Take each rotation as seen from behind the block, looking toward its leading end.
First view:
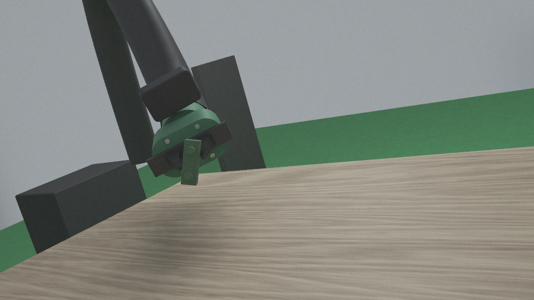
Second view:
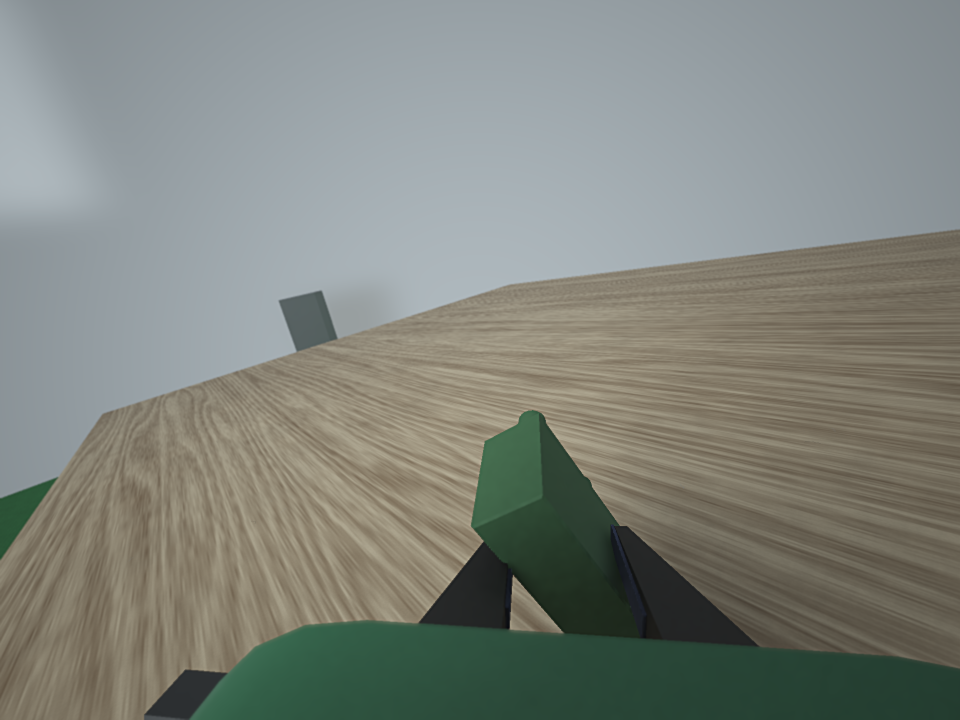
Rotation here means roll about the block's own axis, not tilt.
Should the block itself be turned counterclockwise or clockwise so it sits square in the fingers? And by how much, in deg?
Clockwise, 32°
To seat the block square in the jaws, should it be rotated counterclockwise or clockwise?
Clockwise
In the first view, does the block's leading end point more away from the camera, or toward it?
Toward
